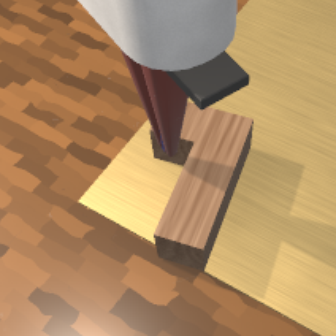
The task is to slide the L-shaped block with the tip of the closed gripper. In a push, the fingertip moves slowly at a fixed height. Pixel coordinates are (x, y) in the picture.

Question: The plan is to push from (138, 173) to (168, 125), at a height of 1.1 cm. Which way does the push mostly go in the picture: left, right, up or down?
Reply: up

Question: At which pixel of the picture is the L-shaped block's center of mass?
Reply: (200, 173)

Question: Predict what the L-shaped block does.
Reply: It slides, and turns clockwise by about 25° (seen from above).
